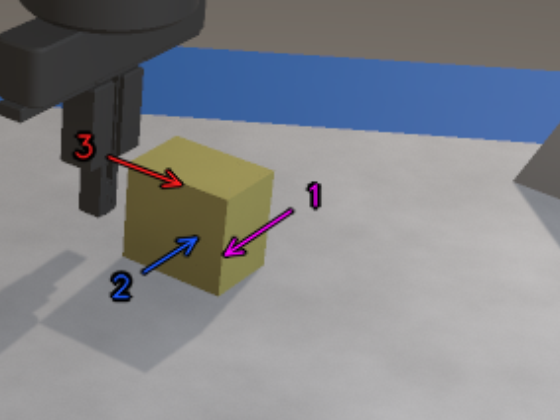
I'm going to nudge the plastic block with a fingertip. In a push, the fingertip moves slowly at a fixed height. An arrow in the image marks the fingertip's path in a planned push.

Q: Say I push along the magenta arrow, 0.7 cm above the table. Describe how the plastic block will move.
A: It slides, and turns clockwise by about 40° (seen from above).
